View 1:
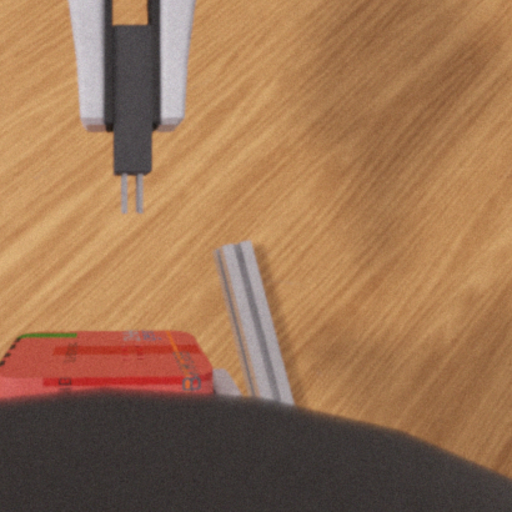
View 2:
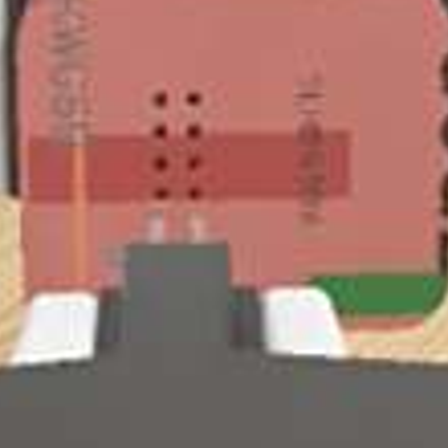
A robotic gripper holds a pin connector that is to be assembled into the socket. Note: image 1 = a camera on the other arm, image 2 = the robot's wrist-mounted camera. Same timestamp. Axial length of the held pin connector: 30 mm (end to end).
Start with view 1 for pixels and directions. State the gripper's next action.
It's lined up and straight, so slide it straight in.
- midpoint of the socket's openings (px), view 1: (132, 352)
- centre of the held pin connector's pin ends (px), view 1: (131, 213)
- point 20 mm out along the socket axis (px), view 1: (131, 234)
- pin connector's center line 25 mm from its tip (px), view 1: (131, 64)
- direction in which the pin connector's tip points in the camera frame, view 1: [0.00, 1.00, 0.02]
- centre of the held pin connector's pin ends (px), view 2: (178, 282)
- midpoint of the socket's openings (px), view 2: (177, 148)
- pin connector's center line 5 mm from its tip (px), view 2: (178, 318)
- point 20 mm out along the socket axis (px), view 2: (178, 258)
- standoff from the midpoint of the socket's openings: 23.5 mm
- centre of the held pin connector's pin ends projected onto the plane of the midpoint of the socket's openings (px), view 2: (177, 148)
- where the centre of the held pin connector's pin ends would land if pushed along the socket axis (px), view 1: (132, 352)
